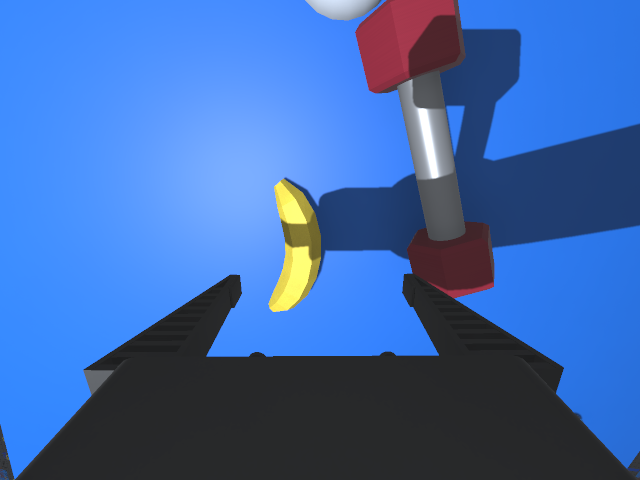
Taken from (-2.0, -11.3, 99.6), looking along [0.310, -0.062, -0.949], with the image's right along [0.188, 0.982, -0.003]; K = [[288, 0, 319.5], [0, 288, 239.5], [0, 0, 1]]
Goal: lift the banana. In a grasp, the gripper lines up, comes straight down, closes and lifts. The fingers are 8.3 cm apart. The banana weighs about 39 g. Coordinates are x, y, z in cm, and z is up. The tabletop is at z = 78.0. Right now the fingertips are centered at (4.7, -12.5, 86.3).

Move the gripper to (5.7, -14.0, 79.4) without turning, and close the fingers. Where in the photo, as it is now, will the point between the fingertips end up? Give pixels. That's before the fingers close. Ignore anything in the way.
(304, 256)

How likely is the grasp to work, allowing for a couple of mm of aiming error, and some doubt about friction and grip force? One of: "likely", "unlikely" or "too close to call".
too close to call
